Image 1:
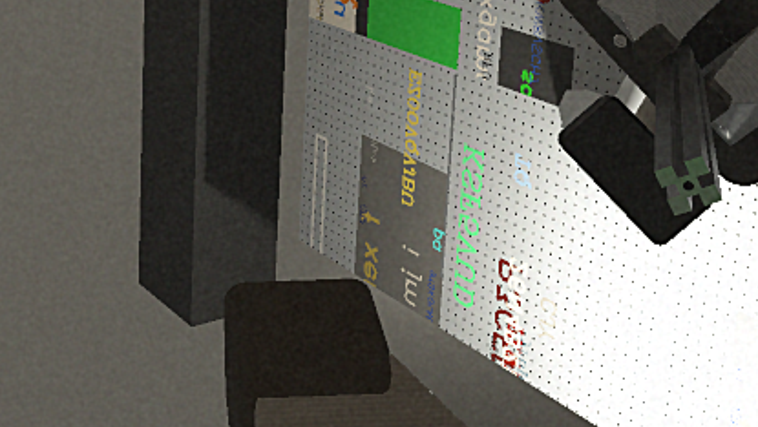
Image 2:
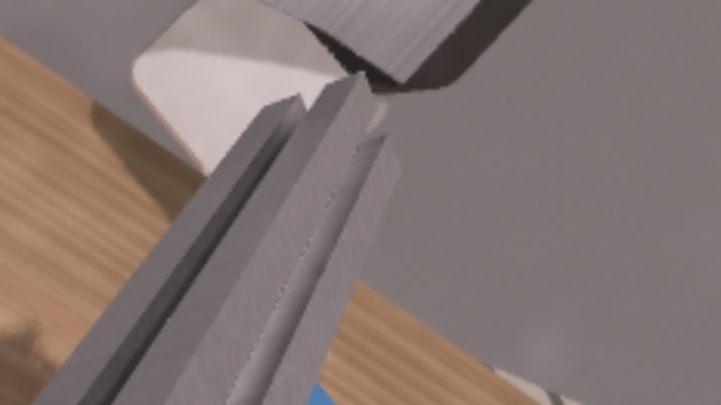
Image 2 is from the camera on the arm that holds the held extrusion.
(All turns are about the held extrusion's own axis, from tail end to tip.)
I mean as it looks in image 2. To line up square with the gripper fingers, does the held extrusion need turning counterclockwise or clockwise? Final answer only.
clockwise

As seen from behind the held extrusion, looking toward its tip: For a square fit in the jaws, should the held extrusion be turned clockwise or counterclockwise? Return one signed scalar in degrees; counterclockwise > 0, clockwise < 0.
-18.6

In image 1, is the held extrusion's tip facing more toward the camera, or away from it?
toward

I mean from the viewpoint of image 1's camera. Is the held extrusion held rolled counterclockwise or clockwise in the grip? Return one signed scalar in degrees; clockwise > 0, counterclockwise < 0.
18.6

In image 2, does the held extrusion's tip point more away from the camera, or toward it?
away
